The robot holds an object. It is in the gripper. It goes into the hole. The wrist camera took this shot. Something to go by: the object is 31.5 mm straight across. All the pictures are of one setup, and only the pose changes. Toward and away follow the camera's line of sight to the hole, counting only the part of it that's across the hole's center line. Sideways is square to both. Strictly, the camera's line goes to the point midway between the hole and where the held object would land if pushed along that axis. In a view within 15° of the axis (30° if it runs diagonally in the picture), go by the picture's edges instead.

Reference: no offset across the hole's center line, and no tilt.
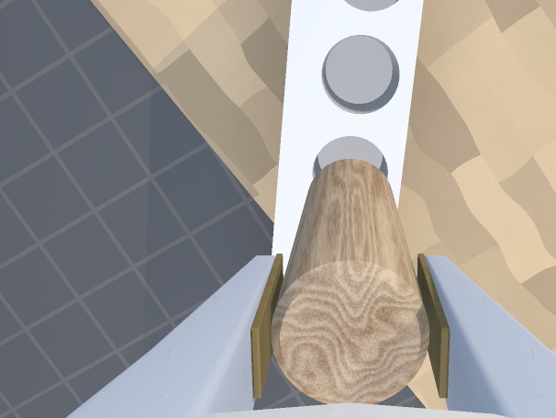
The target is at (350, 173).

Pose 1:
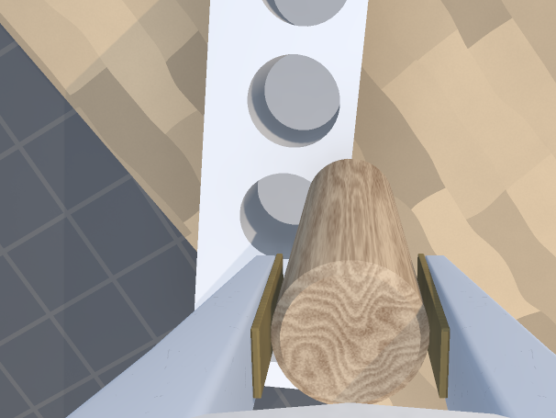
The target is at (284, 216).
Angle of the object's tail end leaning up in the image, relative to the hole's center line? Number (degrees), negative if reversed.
0
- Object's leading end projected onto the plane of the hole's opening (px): (350, 198)
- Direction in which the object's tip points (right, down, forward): [0.00, -0.23, 0.97]

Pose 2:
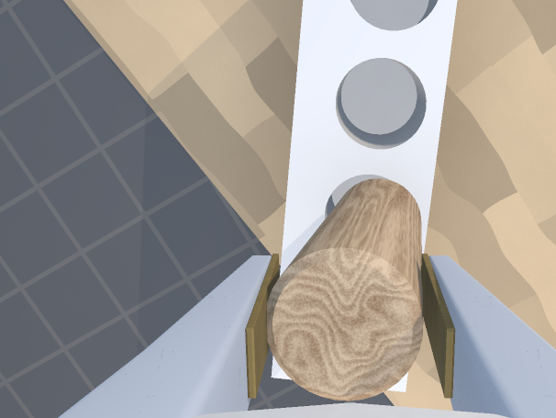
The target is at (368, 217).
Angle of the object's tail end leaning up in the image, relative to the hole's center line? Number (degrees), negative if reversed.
4
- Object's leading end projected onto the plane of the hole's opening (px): (378, 215)
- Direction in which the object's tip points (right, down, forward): [0.11, -0.14, 0.98]

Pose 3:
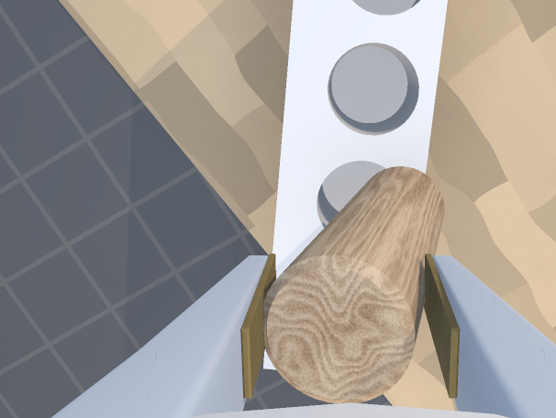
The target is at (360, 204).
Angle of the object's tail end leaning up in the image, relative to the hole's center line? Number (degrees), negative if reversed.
0
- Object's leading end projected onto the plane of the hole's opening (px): (400, 203)
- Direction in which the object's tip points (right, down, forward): [0.19, -0.19, 0.96]

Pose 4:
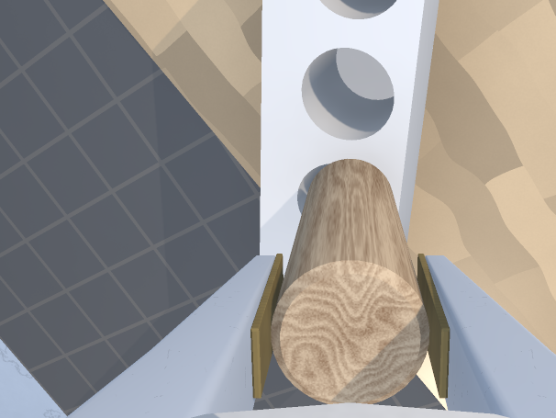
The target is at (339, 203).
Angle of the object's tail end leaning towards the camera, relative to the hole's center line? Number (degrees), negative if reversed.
18
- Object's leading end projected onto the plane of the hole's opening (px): (353, 194)
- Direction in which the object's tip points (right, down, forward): [0.00, -0.23, 0.97]

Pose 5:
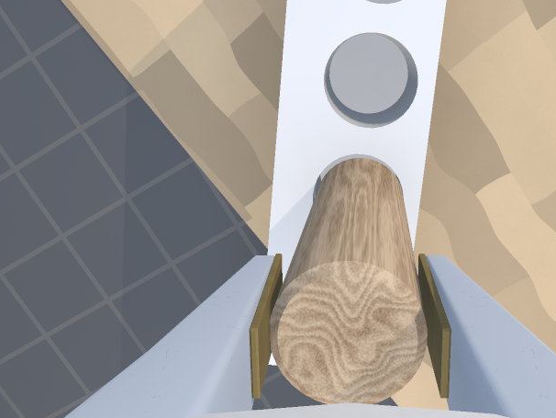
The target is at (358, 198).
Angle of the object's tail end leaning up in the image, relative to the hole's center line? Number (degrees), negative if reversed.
0
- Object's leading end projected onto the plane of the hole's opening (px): (360, 198)
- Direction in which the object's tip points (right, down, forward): [0.04, -0.23, 0.97]

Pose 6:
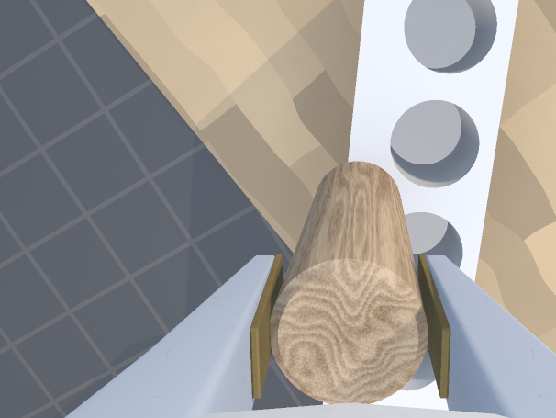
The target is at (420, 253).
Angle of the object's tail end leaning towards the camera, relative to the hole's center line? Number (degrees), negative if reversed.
1
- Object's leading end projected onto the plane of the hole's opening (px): (358, 195)
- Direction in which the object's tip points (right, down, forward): [0.03, -0.22, 0.98]

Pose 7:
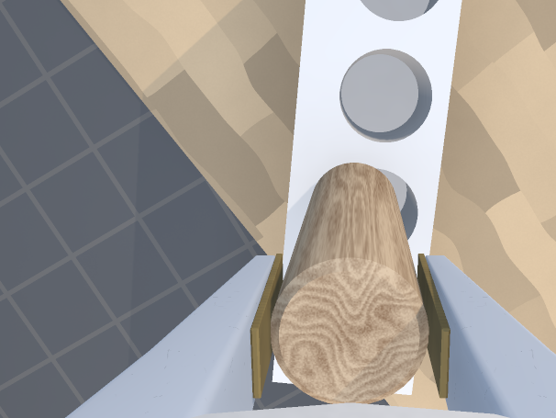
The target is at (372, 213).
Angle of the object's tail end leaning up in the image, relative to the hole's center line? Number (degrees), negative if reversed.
-2
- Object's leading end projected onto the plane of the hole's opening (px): (354, 203)
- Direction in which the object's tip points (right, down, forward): [0.01, -0.21, 0.98]
